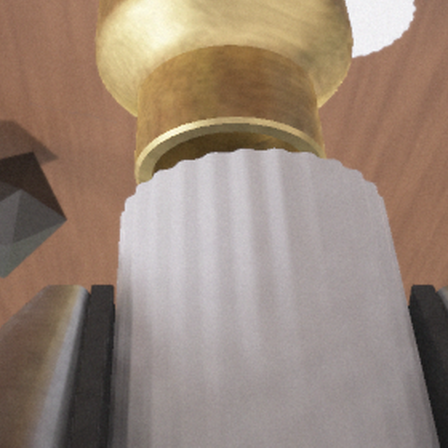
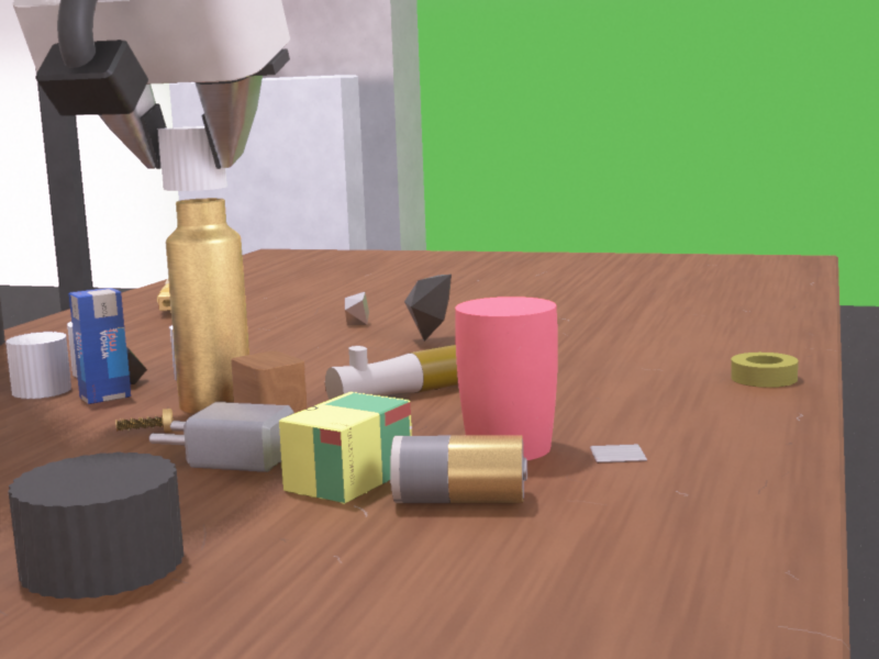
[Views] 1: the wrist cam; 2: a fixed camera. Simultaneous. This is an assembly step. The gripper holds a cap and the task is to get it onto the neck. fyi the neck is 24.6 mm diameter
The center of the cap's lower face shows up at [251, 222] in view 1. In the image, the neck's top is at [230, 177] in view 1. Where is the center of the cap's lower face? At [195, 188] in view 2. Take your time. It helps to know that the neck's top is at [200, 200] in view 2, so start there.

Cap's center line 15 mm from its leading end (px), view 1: [262, 354]
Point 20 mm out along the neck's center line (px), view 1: [241, 344]
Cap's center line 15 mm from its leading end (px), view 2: [192, 158]
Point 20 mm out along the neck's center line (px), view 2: [197, 160]
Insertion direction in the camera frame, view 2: [0.04, 0.98, 0.21]
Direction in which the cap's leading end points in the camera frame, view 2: [0.04, 0.98, 0.21]
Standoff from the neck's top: 0.0061 m
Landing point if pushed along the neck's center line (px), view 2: [196, 200]
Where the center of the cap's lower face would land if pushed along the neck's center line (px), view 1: [248, 176]
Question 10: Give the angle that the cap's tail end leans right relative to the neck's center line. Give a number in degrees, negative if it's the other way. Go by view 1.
0
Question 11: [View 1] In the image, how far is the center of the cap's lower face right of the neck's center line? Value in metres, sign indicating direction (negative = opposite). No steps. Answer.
0.0022
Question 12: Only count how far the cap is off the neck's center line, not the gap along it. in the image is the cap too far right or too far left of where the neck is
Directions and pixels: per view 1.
too far right
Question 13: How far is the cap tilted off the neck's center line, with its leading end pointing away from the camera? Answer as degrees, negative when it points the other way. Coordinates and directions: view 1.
0
